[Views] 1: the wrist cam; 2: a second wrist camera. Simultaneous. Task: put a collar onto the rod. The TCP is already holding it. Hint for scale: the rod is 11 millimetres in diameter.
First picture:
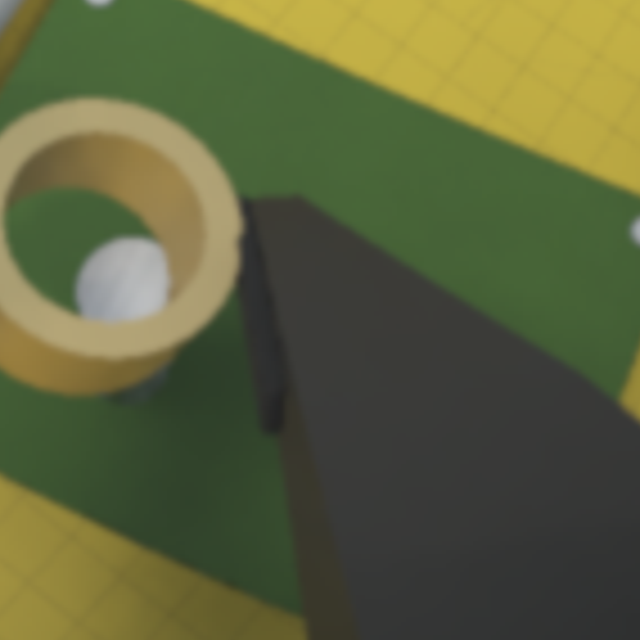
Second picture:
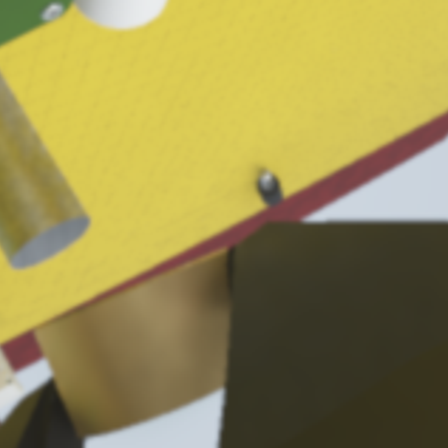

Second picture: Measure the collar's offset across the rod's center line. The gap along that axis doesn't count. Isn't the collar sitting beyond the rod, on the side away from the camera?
No
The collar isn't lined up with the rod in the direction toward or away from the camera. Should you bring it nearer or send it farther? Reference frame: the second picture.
Farther
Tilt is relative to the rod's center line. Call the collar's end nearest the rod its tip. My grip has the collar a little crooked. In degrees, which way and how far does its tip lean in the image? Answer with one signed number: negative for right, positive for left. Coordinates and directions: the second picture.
-9°
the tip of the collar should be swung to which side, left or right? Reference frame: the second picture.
left
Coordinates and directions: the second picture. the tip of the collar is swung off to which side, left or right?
right
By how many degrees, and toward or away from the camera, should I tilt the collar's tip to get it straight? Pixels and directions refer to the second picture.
11 degrees, away from the camera.
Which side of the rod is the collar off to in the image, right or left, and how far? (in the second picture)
Right, 5 mm
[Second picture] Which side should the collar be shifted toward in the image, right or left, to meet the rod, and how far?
Left, 5 mm
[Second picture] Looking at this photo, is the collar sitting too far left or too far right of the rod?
It's sitting too far right.
